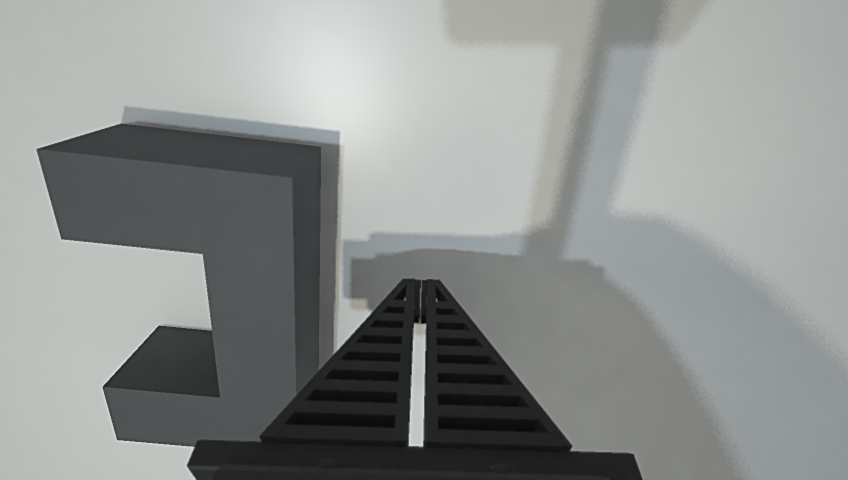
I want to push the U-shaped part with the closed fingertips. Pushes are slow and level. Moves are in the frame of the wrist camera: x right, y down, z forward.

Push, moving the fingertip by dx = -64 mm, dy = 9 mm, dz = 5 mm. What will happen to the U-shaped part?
It slides along with almost no turn.
